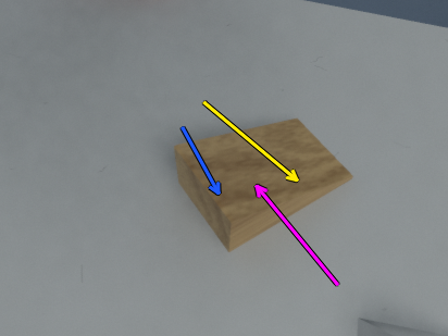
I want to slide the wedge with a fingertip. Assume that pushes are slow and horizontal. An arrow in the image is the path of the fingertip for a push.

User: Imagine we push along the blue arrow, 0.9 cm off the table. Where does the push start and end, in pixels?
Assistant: From [182, 128] to [218, 193]

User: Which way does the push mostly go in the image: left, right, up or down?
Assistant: down

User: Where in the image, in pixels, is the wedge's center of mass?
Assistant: [250, 179]

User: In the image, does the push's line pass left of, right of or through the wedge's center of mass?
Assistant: Left of it

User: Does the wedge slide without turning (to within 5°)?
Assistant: No
